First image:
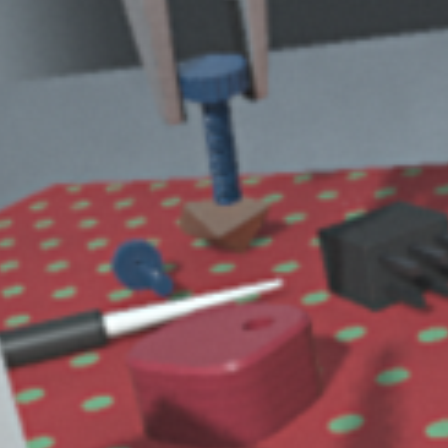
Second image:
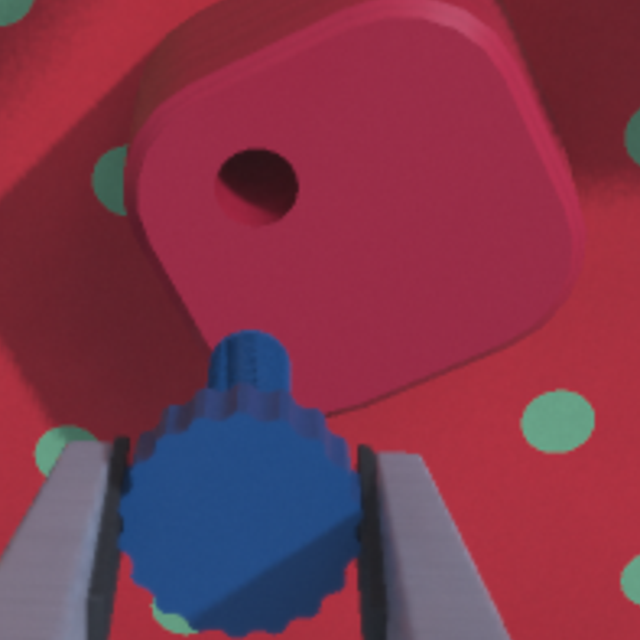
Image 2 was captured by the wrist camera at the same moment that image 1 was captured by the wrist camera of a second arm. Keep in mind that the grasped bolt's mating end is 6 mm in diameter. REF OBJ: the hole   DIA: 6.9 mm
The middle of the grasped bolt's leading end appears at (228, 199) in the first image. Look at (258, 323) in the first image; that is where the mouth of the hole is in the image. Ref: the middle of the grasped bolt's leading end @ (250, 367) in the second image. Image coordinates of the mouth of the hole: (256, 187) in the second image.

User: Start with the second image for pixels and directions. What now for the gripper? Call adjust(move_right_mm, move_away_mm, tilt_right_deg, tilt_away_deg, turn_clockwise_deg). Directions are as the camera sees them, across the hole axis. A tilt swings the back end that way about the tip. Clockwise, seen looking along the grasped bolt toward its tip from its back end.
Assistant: adjust(0.0, -1.7, 1, 10, 0)
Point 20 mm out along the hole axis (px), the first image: (239, 233)
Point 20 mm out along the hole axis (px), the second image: (252, 301)
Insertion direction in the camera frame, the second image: [0.08, -0.55, 0.83]
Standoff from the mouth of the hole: 26.8 mm
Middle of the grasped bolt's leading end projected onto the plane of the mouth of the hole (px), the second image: (255, 207)
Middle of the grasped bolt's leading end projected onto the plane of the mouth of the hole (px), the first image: (254, 321)
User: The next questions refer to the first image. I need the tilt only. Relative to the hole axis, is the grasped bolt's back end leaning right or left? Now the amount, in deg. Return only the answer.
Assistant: Right, 4°
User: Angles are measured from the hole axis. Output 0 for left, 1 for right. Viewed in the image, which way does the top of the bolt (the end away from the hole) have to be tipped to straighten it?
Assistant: 0
